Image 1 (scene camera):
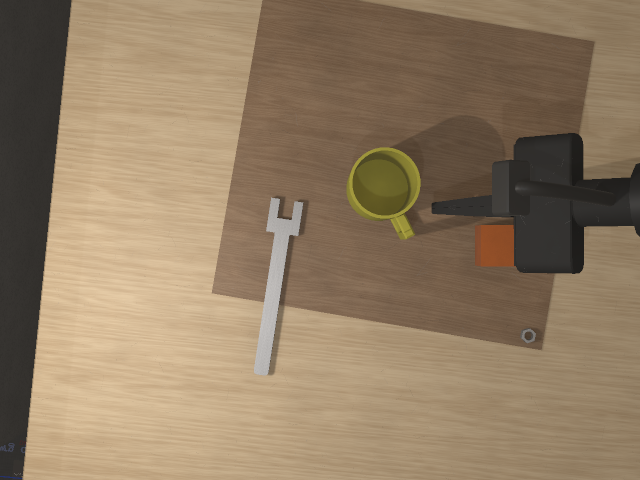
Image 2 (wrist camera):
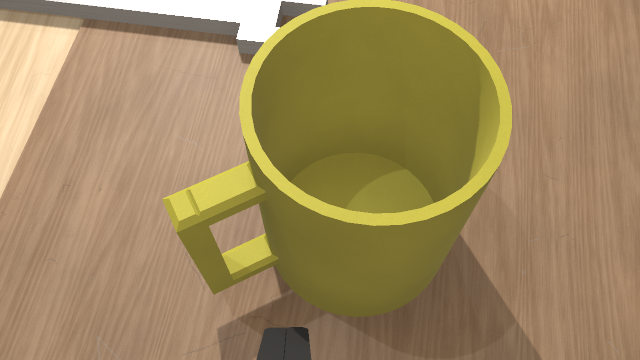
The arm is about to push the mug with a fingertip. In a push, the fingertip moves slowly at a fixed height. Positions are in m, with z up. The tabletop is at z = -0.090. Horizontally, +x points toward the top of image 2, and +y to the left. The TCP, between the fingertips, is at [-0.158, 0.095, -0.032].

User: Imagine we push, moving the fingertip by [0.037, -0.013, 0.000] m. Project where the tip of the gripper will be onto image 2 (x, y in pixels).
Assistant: [329, 222]

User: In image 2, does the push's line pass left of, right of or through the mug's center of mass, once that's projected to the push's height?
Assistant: Through it

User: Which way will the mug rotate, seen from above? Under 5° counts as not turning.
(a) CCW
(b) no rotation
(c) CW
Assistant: b
